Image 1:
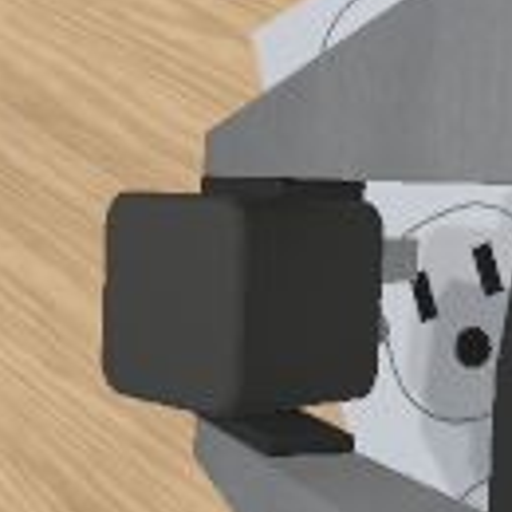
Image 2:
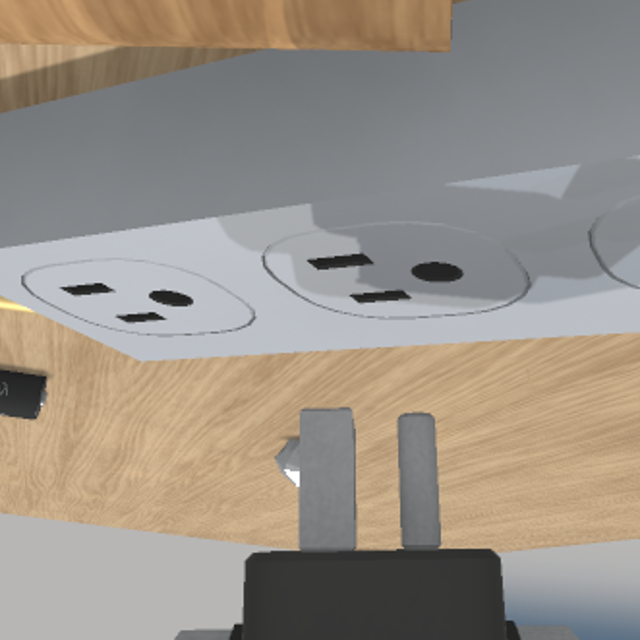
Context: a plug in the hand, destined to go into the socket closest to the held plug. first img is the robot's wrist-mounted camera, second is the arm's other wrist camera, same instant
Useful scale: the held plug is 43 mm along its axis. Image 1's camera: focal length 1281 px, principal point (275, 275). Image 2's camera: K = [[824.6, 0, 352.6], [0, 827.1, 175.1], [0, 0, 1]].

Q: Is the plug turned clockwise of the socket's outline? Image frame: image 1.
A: Yes.
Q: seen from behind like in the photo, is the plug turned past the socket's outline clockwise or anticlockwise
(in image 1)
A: clockwise
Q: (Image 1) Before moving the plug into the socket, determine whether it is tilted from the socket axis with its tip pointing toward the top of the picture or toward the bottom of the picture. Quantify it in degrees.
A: Up, 6 deg
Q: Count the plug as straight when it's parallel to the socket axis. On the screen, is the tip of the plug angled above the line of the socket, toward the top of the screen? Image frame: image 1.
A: Yes
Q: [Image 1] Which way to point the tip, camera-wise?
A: Away from the camera.
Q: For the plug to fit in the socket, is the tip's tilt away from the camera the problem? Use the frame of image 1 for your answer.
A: No
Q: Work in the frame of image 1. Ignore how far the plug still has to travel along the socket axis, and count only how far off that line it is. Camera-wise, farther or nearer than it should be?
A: Farther
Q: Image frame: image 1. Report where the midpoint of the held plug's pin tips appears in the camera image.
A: (381, 290)
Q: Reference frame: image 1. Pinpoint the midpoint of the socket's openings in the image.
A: (463, 312)
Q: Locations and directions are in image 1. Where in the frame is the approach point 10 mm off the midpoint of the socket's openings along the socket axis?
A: (428, 309)
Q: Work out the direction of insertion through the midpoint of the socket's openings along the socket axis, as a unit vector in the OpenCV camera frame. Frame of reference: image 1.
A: [0.64, 0.07, 0.76]
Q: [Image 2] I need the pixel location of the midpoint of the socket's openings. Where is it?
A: (395, 276)
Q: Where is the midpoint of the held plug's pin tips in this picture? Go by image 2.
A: (369, 415)
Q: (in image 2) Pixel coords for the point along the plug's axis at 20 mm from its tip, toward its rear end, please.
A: (373, 591)
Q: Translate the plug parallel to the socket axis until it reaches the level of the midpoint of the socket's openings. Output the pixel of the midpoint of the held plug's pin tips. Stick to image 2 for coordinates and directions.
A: (379, 286)
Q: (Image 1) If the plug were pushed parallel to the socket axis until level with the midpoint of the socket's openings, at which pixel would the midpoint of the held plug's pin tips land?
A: (443, 297)
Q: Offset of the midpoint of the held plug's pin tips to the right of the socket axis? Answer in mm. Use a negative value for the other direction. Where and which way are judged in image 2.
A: -2.1
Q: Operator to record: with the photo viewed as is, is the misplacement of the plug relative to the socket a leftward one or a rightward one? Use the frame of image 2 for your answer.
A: Leftward
